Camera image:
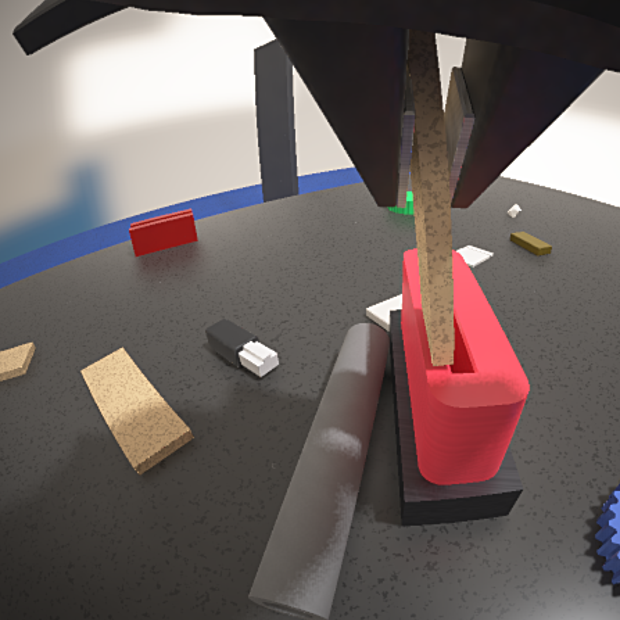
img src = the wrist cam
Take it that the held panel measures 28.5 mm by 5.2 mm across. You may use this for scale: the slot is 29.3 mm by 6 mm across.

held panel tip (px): [435, 331]
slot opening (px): [452, 337]
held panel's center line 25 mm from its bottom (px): [431, 248]
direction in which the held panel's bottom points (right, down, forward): [0.12, 0.87, 0.48]
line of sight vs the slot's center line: 54.6°
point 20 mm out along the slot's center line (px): [460, 272]
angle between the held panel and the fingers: 39.6°
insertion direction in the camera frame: [0.00, 0.88, 0.47]
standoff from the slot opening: 1.9 mm
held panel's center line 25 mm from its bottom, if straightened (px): [443, 246]
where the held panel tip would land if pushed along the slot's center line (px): [435, 337]

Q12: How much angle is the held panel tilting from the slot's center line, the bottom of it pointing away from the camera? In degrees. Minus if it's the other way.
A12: 2.6

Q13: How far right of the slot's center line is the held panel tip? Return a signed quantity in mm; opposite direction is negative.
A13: -4.9

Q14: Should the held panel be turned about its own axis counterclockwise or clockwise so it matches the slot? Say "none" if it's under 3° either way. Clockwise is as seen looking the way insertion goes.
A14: none
